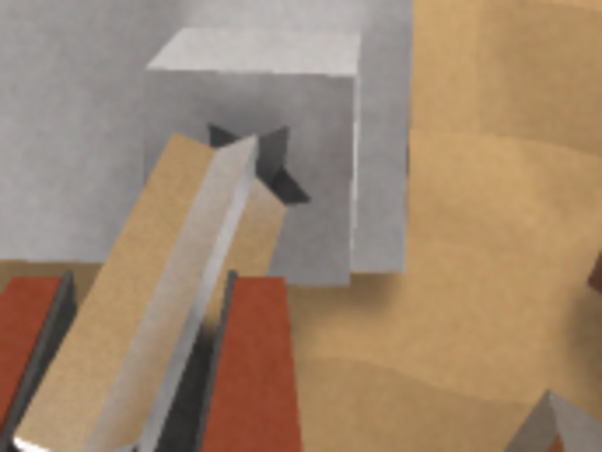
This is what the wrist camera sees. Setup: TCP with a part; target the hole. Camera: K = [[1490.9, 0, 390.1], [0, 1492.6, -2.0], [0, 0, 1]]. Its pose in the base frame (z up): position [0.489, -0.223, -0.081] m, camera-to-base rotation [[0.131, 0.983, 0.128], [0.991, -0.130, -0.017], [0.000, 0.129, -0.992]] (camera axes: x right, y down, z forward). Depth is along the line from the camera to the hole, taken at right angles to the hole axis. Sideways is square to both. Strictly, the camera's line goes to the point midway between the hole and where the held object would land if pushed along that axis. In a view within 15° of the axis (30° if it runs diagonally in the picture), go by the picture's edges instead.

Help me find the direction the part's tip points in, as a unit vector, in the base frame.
[-0.17, 0.09, -0.98]
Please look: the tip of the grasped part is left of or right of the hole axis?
Left
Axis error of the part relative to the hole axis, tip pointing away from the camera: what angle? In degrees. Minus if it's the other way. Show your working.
If it were straight, the part would be seen about 16° from end-on
It's seen about 27° from end-on
Its tail end leans 27 - 16 = 11° away from the camera, so its tip points towards the camera
So: -11
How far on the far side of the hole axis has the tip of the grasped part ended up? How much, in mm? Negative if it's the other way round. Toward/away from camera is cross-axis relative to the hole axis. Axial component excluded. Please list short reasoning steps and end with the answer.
Tip at [219, 184], hole at [247, 178]
Gap along the axis ≈ 12.9 mm
Pushed straight in, it lands at [231, 157]
Its miss has a component of 13.5 px towards the camera
Scale that way ≈ 8.22 px/mm
Offset = 13.5 / 8.22 = 1.6 mm
So: -1.6
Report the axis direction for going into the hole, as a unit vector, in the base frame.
[0.00, 0.00, -1.00]
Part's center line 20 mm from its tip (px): [182, 272]
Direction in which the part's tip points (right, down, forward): [0.07, -0.31, 0.95]
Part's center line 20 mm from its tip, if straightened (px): [195, 237]
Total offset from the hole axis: 3.2 mm
